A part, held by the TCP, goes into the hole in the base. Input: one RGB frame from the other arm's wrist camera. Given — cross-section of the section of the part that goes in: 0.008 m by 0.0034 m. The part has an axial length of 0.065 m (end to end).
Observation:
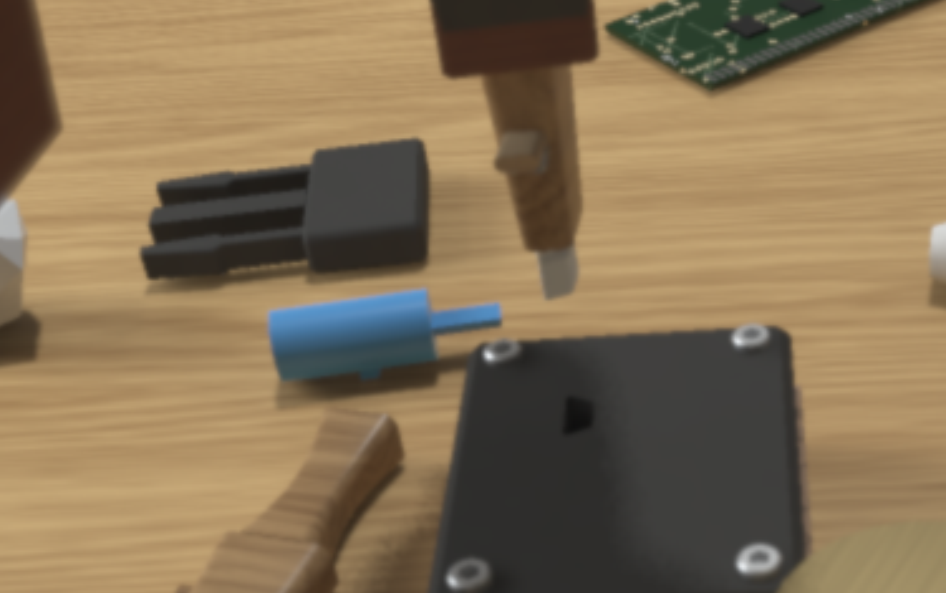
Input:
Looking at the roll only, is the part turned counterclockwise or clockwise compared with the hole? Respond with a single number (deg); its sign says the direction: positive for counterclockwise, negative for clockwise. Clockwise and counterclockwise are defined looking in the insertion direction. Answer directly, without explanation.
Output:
-4

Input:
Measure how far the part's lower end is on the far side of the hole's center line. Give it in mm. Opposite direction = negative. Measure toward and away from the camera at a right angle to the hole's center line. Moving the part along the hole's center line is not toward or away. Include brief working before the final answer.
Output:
Tip at (563, 283), hole at (579, 414)
Gap along the axis ≈ 22.6 mm
Pushed straight in, it lands at (584, 432)
Its miss has a component of 18.1 px towards the camera
Scale that way ≈ 4.69 px/mm
Offset = 18.1 / 4.69 = 3.9 mm
Answer: -3.9

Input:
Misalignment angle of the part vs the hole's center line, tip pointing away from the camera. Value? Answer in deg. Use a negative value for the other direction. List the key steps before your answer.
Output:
Tip at (563, 283)
20 mm back along its center line: (537, 127)
If it were straight, that would be at (541, 132)
The difference has a component of 5.0 px away from the camera
At about 4.28 px/mm, that's 5.0 / 4.28 = 1.2 mm
Its top leans asin(1.2 / 20) = 3° that way, so its tip points towards the camera
Answer: -3
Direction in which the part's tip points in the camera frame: [0.10, 0.77, 0.64]
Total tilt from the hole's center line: 3 deg
